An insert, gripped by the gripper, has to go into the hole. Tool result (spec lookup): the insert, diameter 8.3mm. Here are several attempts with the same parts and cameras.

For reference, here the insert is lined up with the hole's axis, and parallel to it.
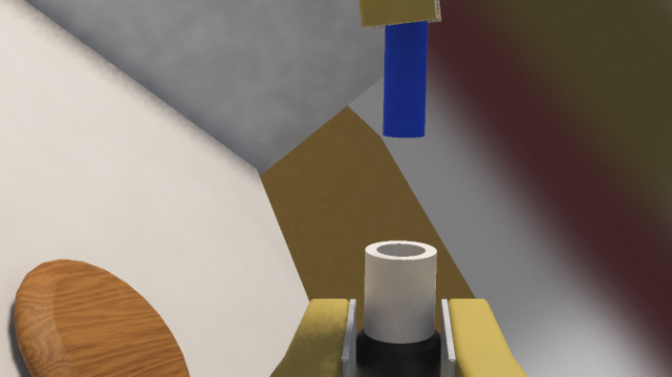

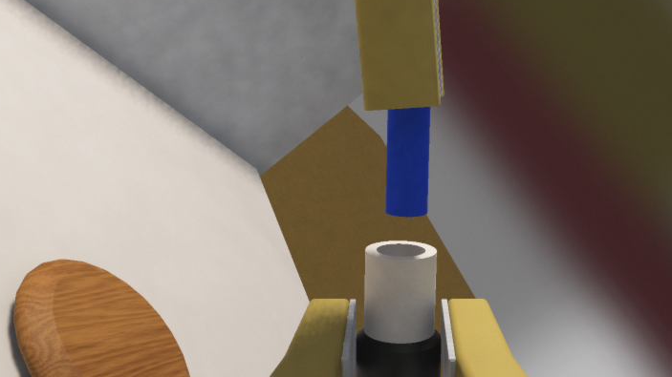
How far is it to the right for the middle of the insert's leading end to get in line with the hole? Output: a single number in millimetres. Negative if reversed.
-0.9

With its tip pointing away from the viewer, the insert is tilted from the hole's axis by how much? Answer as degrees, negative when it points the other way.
0

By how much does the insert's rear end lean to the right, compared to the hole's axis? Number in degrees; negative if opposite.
0

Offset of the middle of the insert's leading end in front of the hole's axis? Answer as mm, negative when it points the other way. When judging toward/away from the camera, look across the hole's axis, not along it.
2.1
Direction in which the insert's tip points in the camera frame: [-0.02, 0.99, 0.12]
